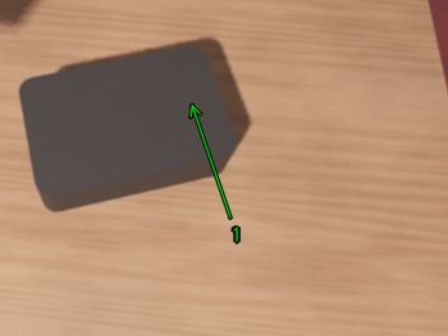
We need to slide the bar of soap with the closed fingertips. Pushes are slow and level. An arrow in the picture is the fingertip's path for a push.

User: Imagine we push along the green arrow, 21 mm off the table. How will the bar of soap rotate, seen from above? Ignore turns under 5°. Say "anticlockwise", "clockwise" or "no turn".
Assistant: anticlockwise

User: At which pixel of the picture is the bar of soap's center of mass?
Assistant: (124, 127)

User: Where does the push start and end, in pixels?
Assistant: From (230, 217) to (192, 105)
